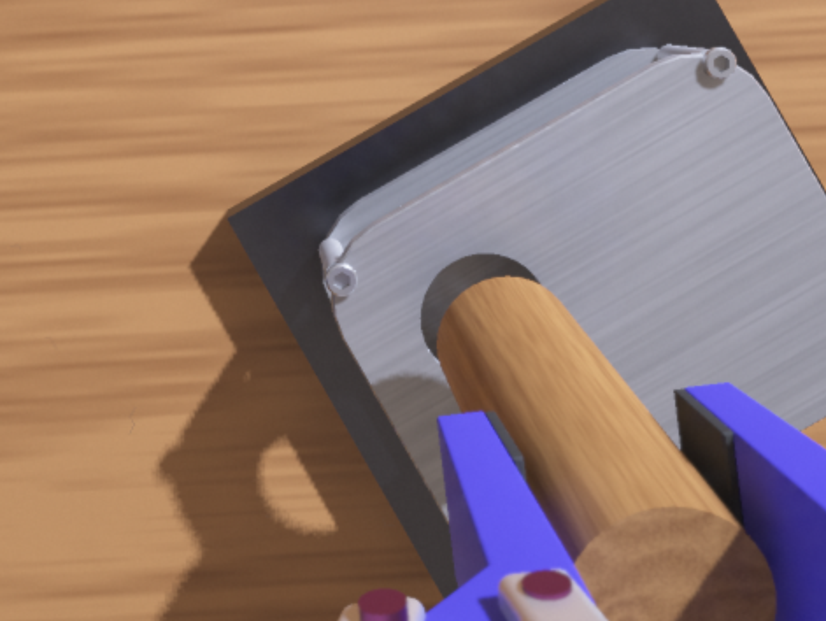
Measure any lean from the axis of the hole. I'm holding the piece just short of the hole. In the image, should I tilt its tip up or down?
Down

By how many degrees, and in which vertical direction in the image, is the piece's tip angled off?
6.1° up
